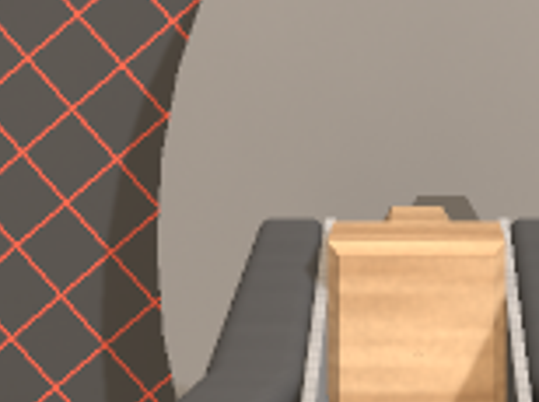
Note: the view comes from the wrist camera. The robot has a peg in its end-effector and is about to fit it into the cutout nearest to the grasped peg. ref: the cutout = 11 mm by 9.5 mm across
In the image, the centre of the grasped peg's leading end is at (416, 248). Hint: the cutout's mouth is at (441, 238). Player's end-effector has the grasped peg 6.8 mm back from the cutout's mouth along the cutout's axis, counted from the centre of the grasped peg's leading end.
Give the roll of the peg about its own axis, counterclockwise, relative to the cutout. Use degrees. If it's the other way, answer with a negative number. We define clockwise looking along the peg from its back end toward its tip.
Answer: 0

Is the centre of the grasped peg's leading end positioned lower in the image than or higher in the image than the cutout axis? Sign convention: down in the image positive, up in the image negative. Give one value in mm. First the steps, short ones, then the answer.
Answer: Tip at (416, 248), cutout at (441, 238)
Gap along the axis ≈ 6.8 mm
Pushed straight in, it lands at (416, 237)
Its miss has a component of 1.3 px up in the image
Scale that way ≈ 8.81 px/mm
Offset = 1.3 / 8.81 = 0.1 mm
Answer: -0.1

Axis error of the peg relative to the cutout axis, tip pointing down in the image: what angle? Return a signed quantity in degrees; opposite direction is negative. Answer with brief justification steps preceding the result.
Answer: Tip at (416, 248)
30 mm back along its center line: (416, 313)
If it were straight, that would be at (416, 313)
The difference has a component of 0.0 px down in the image
At about 11.17 px/mm, that's 0.0 / 11.17 = 0.0 mm
Its back end leans asin(0.0 / 30) = 0° that way
Answer: 0
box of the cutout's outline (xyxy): [395, 196, 487, 280]
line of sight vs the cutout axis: 11°
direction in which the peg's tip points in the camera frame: [0.00, -0.07, 1.00]
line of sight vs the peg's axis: 11°
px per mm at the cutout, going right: 8.9
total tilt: 0°
